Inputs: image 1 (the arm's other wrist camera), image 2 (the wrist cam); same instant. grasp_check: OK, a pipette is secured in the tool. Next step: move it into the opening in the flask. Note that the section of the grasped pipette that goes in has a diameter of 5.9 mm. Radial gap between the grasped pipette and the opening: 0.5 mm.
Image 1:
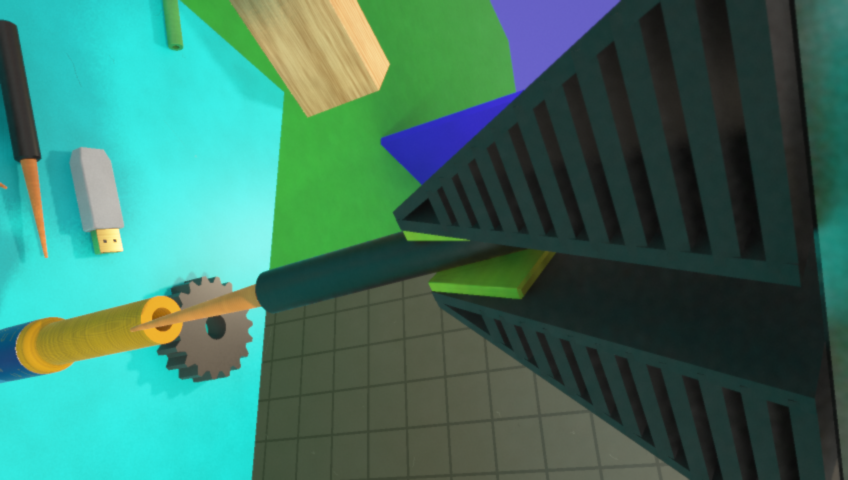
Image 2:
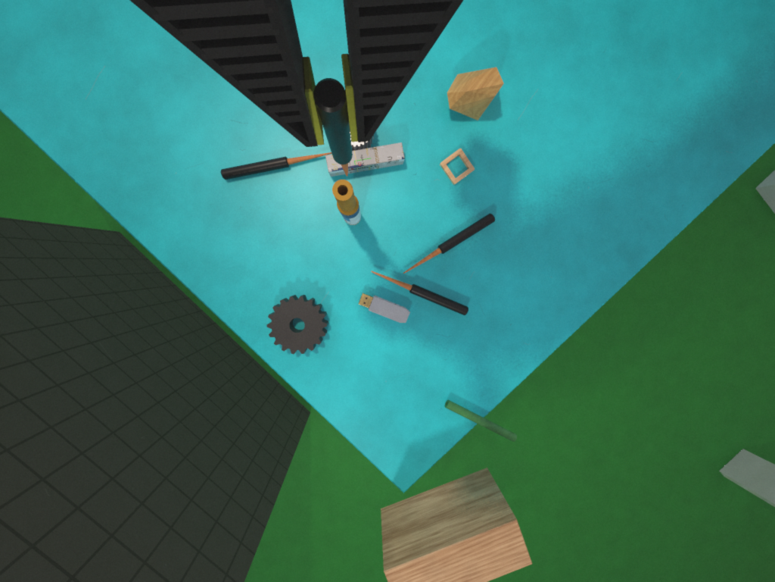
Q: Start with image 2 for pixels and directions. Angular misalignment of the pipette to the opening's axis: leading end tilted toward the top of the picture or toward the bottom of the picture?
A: Up
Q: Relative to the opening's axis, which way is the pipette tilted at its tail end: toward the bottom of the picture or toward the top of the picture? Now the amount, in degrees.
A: Down, 2 deg
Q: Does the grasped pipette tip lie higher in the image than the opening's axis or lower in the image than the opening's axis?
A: Higher
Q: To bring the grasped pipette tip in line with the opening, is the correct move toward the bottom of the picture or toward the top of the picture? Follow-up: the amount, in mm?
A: Down, 9.4 mm
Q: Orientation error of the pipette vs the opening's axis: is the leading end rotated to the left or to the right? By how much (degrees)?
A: Left, 1 deg
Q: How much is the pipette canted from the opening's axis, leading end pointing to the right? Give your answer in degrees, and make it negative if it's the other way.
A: -1
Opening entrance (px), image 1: (162, 319)
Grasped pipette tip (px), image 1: (132, 329)
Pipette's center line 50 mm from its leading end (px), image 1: (284, 288)
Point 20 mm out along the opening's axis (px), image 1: (215, 307)
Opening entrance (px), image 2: (342, 190)
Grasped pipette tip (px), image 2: (347, 175)
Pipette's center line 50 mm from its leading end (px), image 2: (342, 151)
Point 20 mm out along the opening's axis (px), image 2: (339, 182)
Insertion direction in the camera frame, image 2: [-0.06, -0.09, 0.99]
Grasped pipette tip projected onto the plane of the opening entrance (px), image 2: (347, 175)
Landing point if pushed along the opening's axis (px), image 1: (131, 329)
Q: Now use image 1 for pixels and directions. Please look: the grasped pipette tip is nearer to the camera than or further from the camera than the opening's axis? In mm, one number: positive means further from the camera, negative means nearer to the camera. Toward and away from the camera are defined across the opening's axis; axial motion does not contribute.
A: -9.8
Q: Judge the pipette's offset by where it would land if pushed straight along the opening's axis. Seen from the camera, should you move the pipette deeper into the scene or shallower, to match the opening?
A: Deeper
